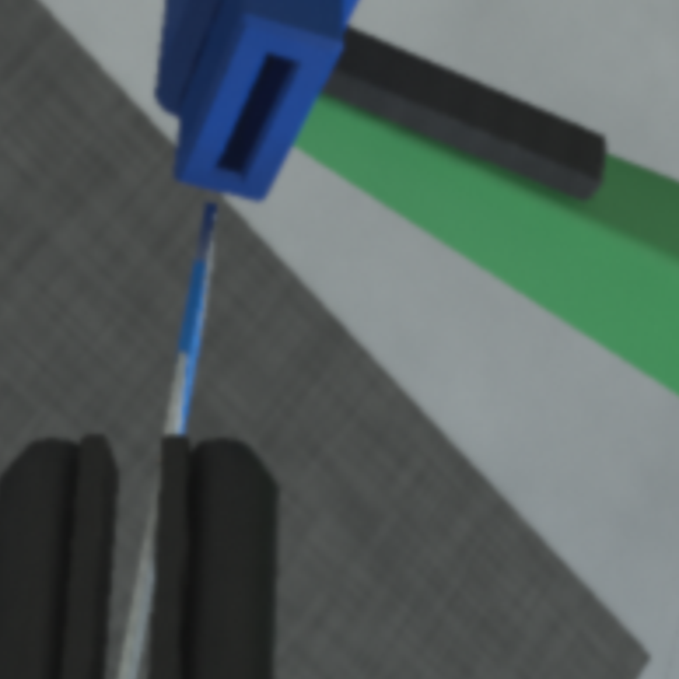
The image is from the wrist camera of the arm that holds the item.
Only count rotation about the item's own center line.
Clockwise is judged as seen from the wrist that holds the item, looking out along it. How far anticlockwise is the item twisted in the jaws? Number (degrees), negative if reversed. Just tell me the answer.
-8
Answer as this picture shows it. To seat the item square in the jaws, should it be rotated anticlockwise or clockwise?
Anticlockwise
